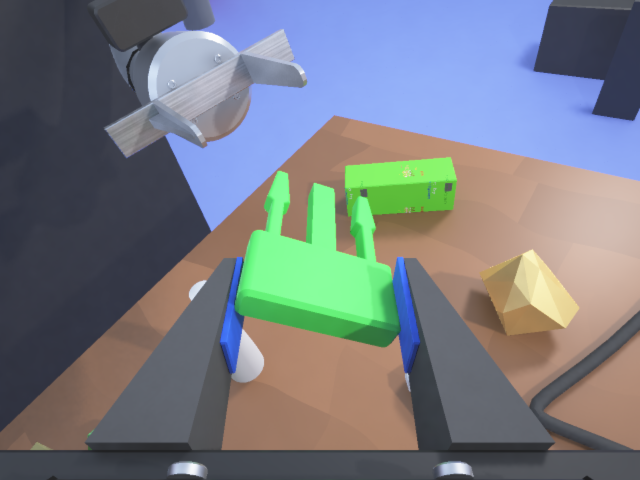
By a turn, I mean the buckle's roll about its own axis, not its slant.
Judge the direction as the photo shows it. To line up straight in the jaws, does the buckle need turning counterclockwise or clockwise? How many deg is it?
20 degrees counterclockwise

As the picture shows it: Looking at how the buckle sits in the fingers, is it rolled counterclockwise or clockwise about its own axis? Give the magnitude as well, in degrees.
20 degrees clockwise

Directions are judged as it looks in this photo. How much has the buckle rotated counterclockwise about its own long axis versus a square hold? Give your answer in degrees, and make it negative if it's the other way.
-20
